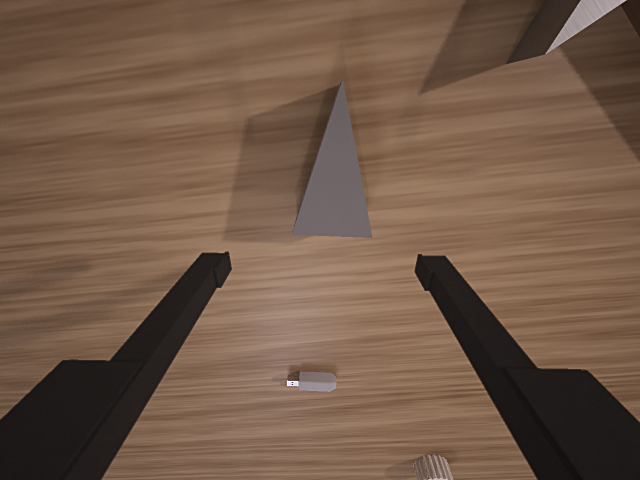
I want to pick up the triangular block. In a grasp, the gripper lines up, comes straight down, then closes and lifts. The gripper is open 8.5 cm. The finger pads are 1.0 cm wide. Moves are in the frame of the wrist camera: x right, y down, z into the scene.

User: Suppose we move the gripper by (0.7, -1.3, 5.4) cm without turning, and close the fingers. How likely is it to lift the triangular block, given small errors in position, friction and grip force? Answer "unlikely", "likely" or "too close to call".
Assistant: too close to call

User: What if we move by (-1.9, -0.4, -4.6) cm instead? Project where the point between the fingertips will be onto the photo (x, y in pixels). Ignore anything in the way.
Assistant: (257, 260)

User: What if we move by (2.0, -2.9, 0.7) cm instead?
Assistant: (364, 200)
